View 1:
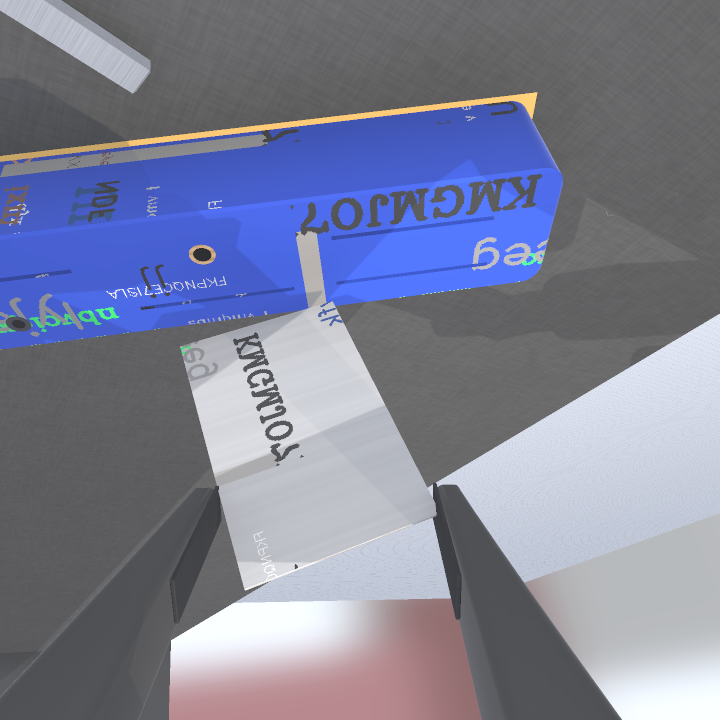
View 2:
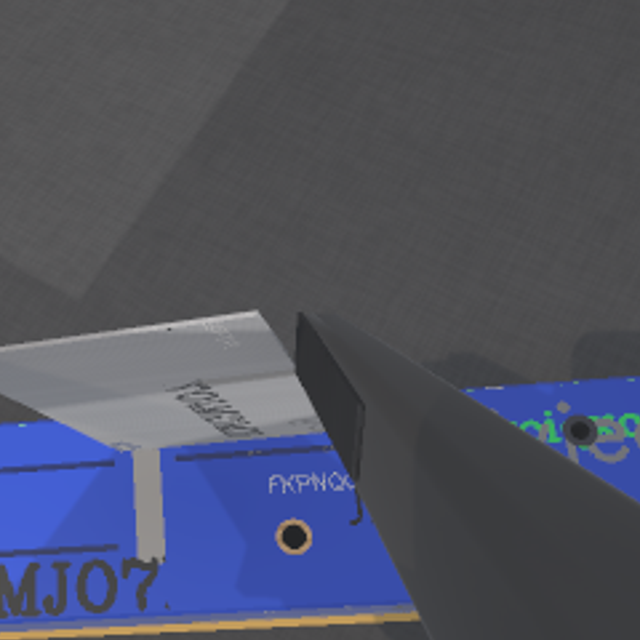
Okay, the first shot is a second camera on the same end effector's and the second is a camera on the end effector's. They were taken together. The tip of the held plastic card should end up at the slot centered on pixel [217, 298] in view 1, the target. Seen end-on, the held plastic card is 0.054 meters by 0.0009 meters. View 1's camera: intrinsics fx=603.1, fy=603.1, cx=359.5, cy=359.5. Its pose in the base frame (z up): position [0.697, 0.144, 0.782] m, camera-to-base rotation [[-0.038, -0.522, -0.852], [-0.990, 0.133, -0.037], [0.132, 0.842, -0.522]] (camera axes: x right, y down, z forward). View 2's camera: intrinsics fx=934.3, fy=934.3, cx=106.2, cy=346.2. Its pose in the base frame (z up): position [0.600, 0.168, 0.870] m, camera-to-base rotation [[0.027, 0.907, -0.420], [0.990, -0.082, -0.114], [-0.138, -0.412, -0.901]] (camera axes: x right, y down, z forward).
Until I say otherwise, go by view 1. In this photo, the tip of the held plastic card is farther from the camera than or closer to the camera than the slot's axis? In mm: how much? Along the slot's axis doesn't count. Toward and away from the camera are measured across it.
Closer, 2.3 mm

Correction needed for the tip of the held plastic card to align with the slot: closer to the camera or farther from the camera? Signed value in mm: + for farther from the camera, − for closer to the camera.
2.3

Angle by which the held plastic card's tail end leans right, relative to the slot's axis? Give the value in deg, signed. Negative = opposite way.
13

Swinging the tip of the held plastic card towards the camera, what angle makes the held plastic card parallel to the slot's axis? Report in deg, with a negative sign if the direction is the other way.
4

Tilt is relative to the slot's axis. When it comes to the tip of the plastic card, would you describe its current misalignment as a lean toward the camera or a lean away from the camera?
Away
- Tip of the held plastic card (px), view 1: (258, 323)
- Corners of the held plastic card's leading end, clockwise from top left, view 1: (184, 344), (328, 301), (328, 303), (184, 346)
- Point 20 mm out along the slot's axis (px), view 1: (216, 341)
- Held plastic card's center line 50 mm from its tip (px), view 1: (303, 439)
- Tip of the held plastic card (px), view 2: (227, 439)
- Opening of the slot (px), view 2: (284, 451)
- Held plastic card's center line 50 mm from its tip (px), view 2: (159, 390)
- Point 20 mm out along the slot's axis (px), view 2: (288, 431)
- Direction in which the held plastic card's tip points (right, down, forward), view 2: [0.37, 0.27, 0.89]
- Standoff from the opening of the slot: 13.8 mm
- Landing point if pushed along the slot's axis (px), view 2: (228, 452)
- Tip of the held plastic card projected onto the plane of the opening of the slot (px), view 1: (257, 294)
